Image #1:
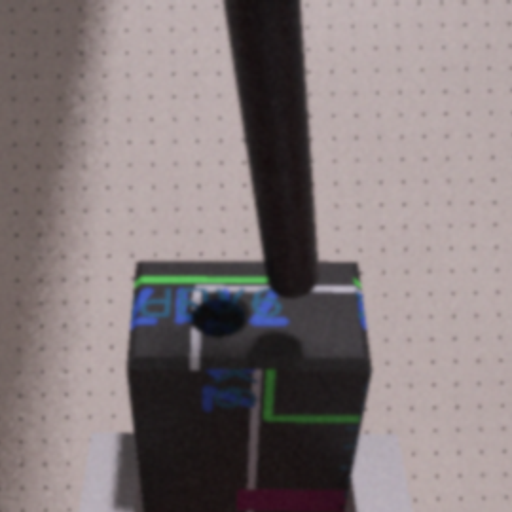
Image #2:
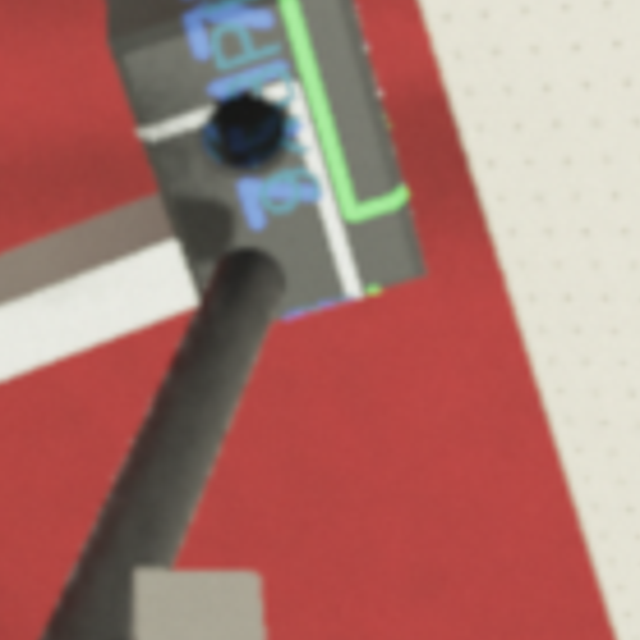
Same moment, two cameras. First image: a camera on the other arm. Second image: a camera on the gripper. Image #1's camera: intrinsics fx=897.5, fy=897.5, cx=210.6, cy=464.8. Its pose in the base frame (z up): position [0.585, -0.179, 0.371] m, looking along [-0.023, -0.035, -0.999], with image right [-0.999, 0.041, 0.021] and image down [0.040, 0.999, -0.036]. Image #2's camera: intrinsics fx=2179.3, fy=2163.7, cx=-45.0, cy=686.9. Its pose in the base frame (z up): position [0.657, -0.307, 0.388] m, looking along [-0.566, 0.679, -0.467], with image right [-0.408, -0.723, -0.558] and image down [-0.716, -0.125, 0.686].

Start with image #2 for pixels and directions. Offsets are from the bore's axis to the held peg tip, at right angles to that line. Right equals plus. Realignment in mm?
1.3 mm
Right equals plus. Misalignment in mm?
-1.3 mm
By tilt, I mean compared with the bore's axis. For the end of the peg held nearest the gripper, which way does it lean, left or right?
left
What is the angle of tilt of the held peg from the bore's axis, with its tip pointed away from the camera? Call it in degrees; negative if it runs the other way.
6
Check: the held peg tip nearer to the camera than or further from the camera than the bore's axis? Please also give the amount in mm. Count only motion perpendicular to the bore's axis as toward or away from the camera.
Further, 8.6 mm
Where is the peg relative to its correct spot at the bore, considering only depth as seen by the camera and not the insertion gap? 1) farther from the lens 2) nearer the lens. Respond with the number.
1
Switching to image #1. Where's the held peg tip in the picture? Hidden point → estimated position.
[292, 276]
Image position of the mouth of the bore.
[217, 314]
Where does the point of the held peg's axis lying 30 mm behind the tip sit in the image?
[267, 51]
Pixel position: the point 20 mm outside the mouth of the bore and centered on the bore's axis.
[217, 170]
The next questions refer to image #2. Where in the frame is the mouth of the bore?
[244, 134]
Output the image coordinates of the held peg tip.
[248, 281]
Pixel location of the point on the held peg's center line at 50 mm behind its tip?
[101, 617]
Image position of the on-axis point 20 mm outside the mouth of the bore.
[262, 253]
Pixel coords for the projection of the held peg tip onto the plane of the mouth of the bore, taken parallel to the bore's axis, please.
[242, 232]
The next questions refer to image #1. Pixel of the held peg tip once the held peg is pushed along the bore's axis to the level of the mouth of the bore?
[288, 330]
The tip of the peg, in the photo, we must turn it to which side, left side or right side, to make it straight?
left
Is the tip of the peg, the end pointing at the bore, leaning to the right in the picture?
Yes
